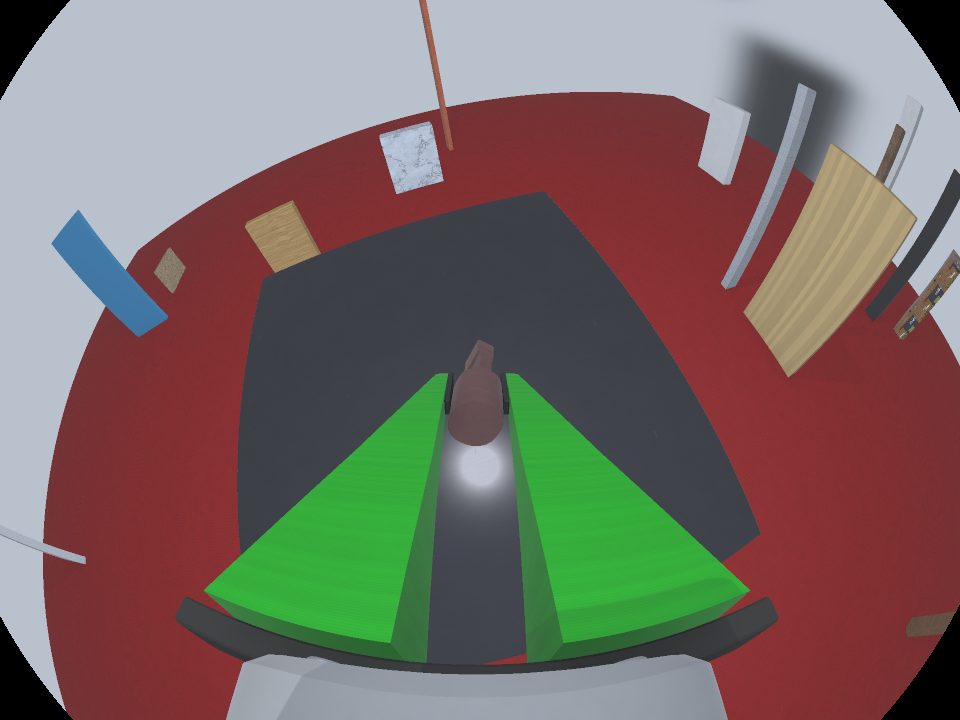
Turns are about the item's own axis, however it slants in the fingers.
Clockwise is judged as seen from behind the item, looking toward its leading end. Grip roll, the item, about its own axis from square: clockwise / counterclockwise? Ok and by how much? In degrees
26° clockwise
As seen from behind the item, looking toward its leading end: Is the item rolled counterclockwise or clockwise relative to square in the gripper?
clockwise
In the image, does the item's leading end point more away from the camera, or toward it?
away
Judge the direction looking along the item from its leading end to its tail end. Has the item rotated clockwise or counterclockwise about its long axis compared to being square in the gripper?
counterclockwise
